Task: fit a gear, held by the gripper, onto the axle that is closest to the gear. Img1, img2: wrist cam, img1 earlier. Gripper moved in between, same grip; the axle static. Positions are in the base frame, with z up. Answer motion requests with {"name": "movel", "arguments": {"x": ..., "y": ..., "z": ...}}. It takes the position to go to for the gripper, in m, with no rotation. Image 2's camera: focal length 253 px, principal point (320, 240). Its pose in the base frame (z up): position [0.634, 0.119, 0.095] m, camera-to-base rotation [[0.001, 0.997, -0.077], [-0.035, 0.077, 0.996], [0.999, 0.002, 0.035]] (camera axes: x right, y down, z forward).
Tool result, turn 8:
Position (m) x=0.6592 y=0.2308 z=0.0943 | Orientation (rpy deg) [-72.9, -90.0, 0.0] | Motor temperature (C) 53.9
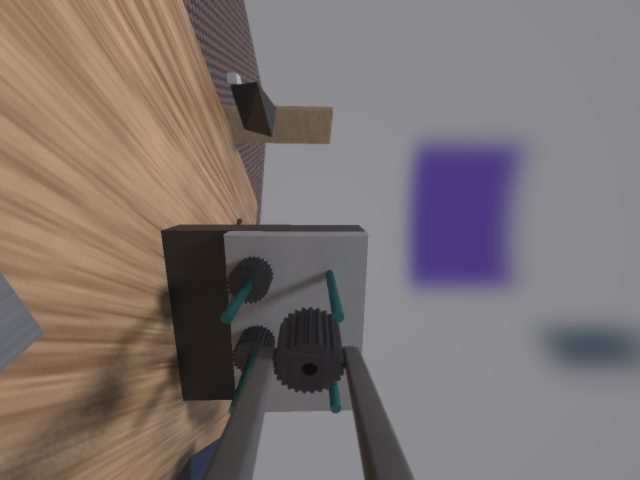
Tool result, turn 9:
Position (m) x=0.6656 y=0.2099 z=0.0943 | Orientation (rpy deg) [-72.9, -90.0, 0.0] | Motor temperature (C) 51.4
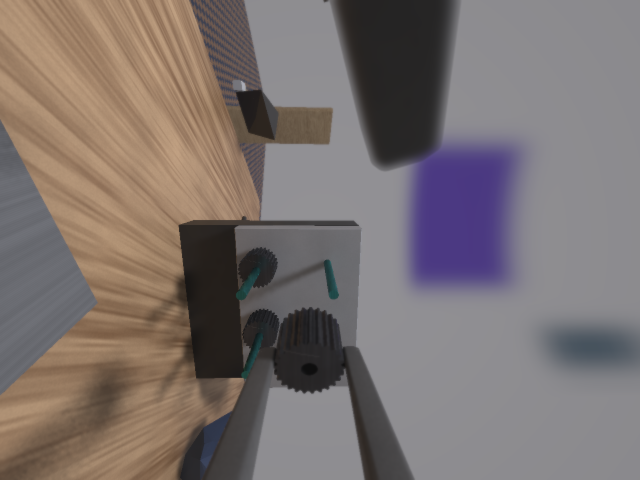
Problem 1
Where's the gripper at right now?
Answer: x=0.6656 y=0.2099 z=0.0943
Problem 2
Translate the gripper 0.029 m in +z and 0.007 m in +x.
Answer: {"name": "movel", "arguments": {"x": 0.6726, "y": 0.2099, "z": 0.1233}}
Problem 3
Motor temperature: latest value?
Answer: 51.4 C
